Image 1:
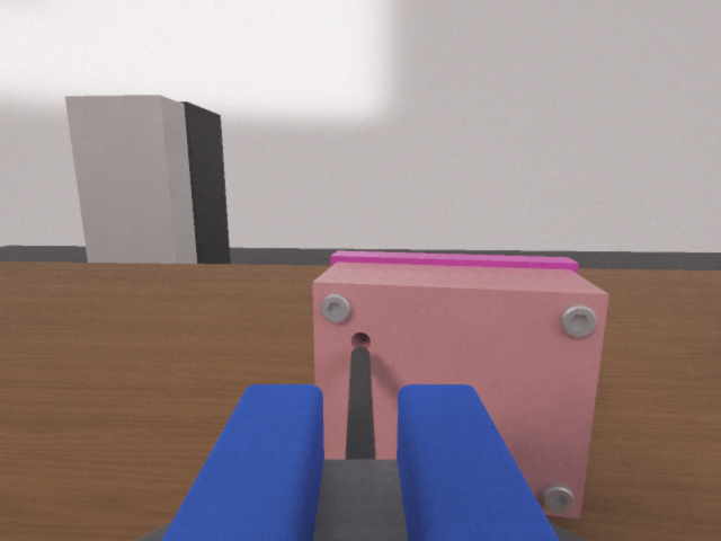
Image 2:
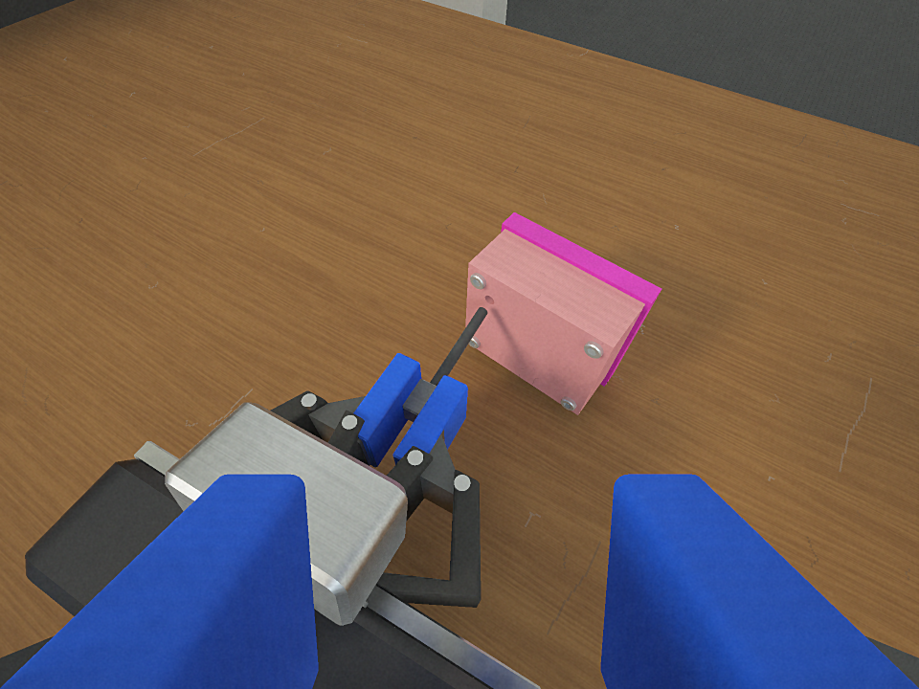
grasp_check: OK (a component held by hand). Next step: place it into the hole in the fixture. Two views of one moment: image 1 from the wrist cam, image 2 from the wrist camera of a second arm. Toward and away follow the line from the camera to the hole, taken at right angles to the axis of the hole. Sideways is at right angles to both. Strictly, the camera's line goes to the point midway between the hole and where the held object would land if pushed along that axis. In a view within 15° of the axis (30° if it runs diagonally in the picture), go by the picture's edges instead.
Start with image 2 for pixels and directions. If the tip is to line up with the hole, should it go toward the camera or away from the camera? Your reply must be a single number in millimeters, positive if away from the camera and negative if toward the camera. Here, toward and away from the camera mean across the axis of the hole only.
-0.6

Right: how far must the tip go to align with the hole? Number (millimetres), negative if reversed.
-1.2

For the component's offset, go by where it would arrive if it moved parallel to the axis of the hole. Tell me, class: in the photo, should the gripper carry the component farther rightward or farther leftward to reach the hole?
It should carry it farther leftward.

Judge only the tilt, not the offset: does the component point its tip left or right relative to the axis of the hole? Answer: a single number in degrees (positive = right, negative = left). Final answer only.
-9

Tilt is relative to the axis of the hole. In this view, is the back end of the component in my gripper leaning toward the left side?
No
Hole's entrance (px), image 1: [360, 341]
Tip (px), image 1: [360, 355]
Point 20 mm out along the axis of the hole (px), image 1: [341, 383]
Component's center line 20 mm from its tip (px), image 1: [360, 404]
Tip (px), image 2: [483, 310]
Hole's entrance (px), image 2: [489, 299]
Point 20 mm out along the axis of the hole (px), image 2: [457, 332]
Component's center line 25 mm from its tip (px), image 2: [452, 358]
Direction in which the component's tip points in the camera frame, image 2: [0.47, -0.73, 0.50]
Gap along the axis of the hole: 5.3 mm
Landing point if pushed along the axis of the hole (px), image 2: [491, 302]
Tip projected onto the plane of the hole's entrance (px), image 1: [364, 346]

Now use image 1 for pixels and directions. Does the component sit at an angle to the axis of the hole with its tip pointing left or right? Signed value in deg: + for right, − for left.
-9

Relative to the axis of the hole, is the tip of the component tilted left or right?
Left
